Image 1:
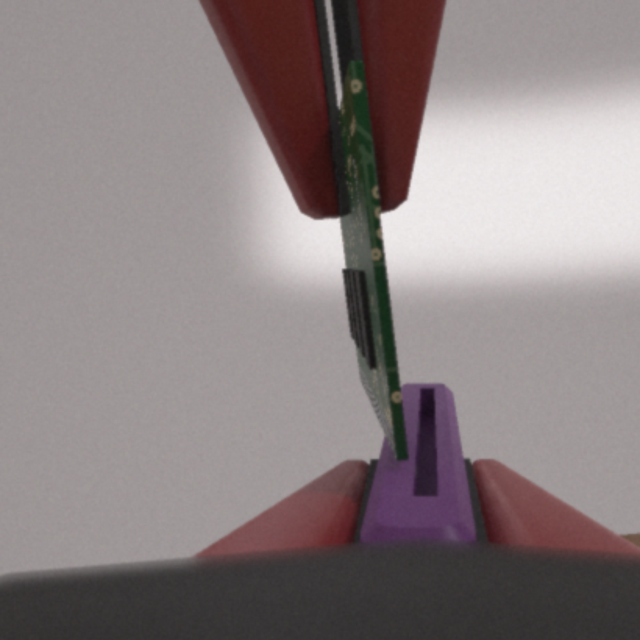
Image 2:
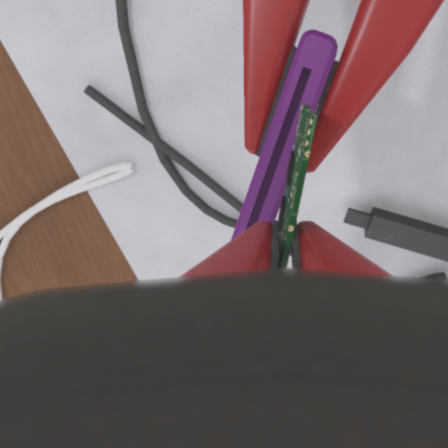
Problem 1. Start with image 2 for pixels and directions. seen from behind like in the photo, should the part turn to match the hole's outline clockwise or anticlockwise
clockwise

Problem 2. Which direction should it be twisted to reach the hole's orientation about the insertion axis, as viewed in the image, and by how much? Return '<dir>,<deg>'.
clockwise,9

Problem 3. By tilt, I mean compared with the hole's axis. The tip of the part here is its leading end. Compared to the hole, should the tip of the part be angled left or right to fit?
Right.

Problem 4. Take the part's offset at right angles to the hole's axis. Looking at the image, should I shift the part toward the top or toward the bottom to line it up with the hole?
Shift it toward the top of the image.

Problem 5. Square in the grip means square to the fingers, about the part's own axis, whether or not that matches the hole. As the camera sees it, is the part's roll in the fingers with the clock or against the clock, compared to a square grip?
with the clock

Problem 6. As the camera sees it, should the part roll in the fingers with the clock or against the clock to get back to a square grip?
against the clock

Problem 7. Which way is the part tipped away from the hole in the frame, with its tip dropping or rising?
rising

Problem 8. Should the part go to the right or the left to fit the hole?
It should go to the left.
